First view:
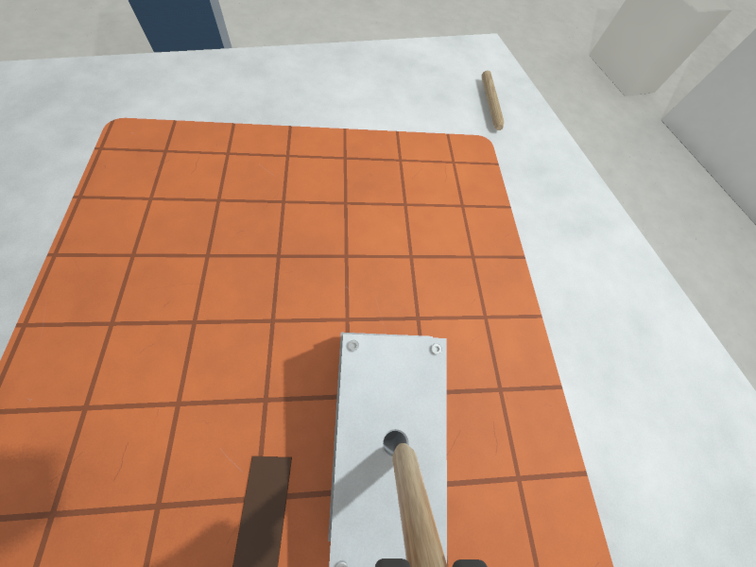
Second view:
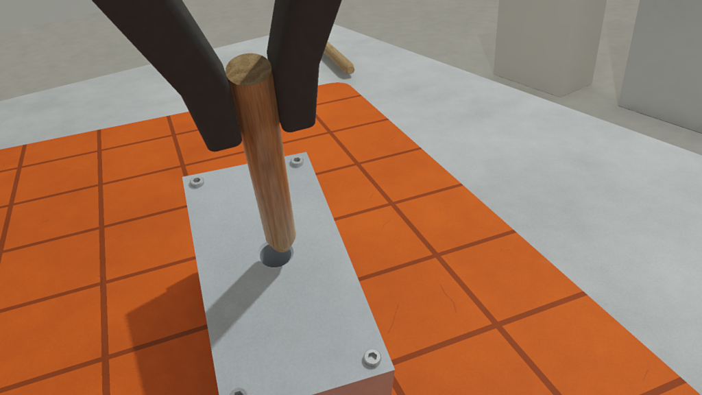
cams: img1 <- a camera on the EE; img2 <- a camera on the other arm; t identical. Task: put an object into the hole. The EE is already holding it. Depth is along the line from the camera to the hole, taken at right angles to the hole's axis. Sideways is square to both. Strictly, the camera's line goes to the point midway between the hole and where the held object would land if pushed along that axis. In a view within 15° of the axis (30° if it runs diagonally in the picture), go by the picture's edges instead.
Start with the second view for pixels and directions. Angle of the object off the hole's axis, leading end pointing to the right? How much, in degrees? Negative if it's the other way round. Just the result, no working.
+2

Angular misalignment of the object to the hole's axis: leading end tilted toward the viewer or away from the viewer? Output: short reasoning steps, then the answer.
Leading end at (282, 243)
50 mm back along its center line: (266, 159)
If it were straight, that would be at (269, 135)
The difference has a component of 21.0 px toward the viewer
At about 2.25 px/mm, that's 21.0 / 2.25 = 9.3 mm
Its rear end leans asin(9.3 / 50) = 11° that way, so its leading end points away from the viewer
So: Away
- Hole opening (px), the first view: (395, 444)
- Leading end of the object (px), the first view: (402, 450)
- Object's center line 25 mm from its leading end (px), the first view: (410, 484)
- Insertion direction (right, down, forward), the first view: [-0.09, 0.19, 0.98]
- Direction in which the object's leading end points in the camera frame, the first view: [-0.02, 0.02, 1.00]
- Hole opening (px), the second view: (275, 253)
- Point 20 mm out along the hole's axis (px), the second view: (270, 216)
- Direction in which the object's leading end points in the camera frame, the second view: [-0.01, 0.55, 0.84]
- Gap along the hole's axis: 5.5 mm
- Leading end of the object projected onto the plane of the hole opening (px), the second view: (283, 253)
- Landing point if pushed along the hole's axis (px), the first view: (400, 446)

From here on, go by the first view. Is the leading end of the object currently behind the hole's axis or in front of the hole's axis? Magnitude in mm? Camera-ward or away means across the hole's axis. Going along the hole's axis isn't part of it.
2.3 mm behind

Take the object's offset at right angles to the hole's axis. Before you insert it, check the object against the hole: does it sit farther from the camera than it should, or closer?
Farther
